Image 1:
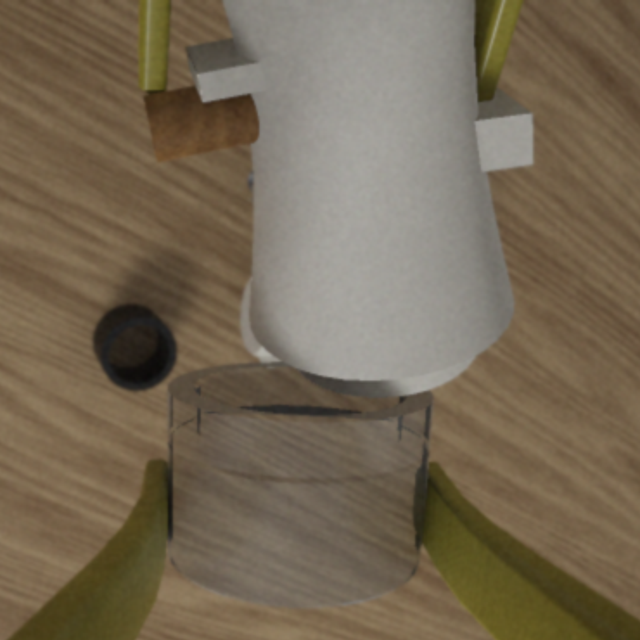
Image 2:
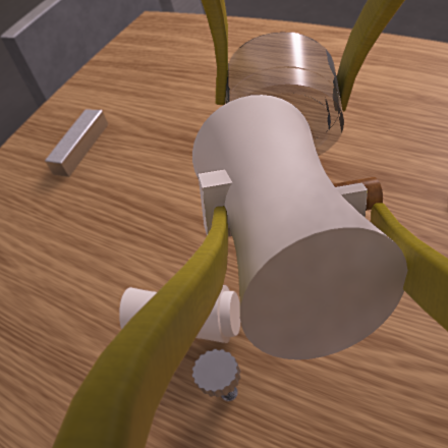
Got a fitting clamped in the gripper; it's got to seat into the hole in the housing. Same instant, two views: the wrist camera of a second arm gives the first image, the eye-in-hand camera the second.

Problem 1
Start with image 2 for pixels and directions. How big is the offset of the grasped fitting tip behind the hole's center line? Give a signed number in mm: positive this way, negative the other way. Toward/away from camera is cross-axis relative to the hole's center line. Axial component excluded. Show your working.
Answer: Image 2: leading end at (248, 142), hole at (284, 127)
Image 1: leading end at (383, 340), hole at (300, 388)
Let g be the gap along the axis, d the offset away from image 2's camera, and s the offset to the right in image 2
s ≈ -12.2 mm
In image 2 it looks 4.1 mm out along the axis: 0.74 g + 0.67 d + 0.03 s = 4.1
In image 1 it looks 7.8 mm out along the axis: 0.98 g + 0.21 d - 0.05 s = 7.8
Solving: g = 7.7 mm, d = -1.9 mm
Final answer: -1.9
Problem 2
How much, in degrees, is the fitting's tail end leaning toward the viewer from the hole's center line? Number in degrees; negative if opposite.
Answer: 21
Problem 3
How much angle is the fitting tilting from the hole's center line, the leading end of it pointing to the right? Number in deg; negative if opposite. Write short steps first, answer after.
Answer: Leading end at (248, 142)
50 mm back along its center line: (293, 231)
If it were straight, that would be at (251, 280)
The difference has a component of 43.8 px to the right
At about 3.76 px/mm, that's 43.8 / 3.76 = 11.6 mm
Its tail end leans asin(11.6 / 50) = 13° that way, so its leading end points to the left
Final answer: -13
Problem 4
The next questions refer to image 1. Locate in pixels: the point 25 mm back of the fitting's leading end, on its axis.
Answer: (370, 189)
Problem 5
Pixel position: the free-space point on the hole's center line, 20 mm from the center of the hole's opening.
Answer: (304, 256)
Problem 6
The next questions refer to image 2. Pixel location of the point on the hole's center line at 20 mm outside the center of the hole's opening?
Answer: (288, 174)
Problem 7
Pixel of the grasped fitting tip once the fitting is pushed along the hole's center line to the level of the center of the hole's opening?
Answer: (248, 125)
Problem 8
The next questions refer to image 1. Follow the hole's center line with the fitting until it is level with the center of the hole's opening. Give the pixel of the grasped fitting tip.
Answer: (381, 389)
